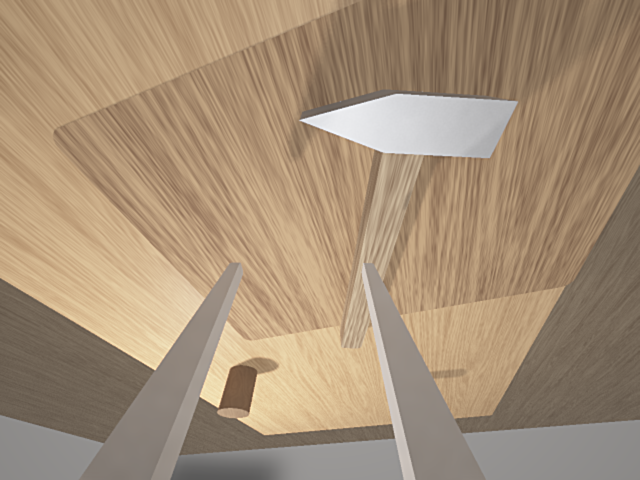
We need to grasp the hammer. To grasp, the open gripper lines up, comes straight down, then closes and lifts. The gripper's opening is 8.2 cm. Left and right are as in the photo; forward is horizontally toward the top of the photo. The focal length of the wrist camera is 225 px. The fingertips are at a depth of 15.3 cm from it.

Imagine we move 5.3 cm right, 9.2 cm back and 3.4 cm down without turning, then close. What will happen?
It swings in the fingers, since they grip too far from its center of mass.

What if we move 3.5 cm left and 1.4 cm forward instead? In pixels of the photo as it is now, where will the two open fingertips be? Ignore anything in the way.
(182, 251) and (310, 251)

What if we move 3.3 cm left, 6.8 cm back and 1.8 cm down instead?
(227, 306) and (315, 306)

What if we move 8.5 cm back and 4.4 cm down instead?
(270, 295) and (346, 295)

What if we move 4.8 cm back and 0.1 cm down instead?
(254, 308) and (355, 308)

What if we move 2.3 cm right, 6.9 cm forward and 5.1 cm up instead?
(224, 223) and (483, 225)

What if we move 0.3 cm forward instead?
(240, 263) and (362, 264)
